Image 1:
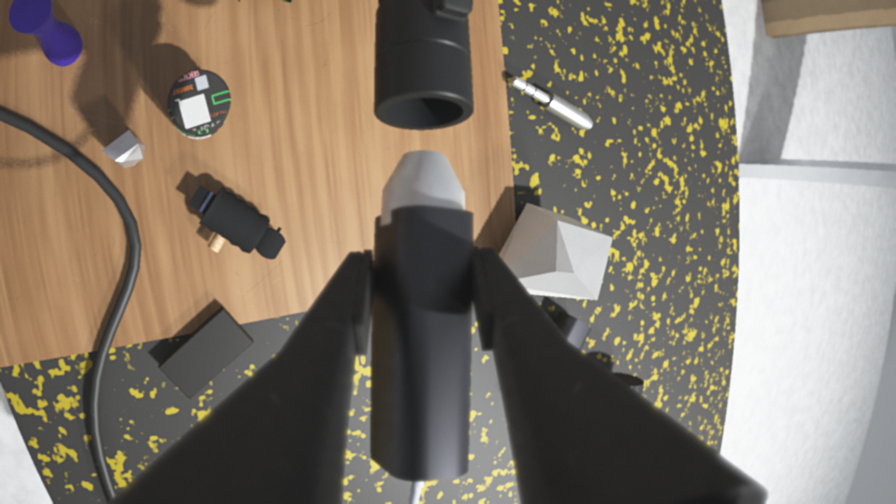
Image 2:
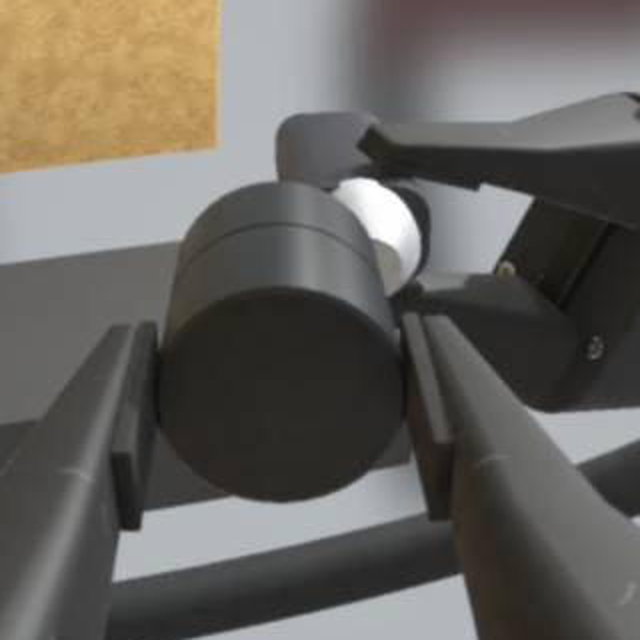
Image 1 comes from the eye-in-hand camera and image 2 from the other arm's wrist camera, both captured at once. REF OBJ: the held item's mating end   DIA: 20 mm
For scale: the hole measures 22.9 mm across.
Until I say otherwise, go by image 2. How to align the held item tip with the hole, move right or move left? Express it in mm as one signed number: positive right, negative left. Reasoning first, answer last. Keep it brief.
Leading end at (369, 268), hole at (277, 275)
Gap along the axis ≈ 18.7 mm
Pushed straight in, it lands at (381, 320)
Its miss has a component of 97.6 px right
Scale that way ≈ 6.87 px/mm
Offset = 97.6 / 6.87 = 14.2 mm
Answer: -14.2
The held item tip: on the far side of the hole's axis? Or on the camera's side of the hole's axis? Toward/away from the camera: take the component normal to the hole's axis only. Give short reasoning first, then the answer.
Image 2: leading end at (369, 268), hole at (277, 275)
Image 1: leading end at (424, 156), hole at (424, 113)
Let g be the gap along the axis, d the offset away from image 2's camera, and s the offset to the right in image 2
s ≈ 14.2 mm
In image 2 it looks 0.8 mm out along the axis: 0.42 g - 0.9 d + 0.11 s = 0.8
In image 1 it looks 10.8 mm out along the axis: 0.92 g - 0.21 d - 0.32 s = 10.8
Solving: g = 18.9 mm, d = 9.7 mm
Answer: far side
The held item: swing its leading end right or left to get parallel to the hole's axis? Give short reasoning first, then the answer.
Leading end at (369, 268)
50 mm back along its center line: (340, 181)
If it were straight, that would be at (347, 171)
The difference has a component of 8.0 px left
At about 4.76 px/mm, that's 8.0 / 4.76 = 1.7 mm
Its tail end leans asin(1.7 / 50) = 2° that way, so its leading end points right
Answer: left
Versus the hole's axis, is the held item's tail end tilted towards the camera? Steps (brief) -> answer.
Leading end at (369, 268)
50 mm back along its center line: (340, 181)
If it were straight, that would be at (347, 171)
The difference has a component of 9.8 px away from the camera
At about 4.47 px/mm, that's 9.8 / 4.47 = 2.2 mm
Its tail end leans asin(2.2 / 50) = 3° that way, so its leading end points towards the camera
Answer: no
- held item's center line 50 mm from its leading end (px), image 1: (419, 362)
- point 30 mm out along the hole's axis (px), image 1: (426, 214)
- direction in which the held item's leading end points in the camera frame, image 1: [0.02, -0.99, 0.11]
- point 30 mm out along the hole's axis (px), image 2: (275, 202)
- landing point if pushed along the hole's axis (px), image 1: (422, 88)
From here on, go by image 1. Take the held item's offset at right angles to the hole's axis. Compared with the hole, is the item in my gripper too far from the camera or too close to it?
It's too close to the camera.
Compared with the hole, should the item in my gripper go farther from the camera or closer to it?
It should go farther from the camera.
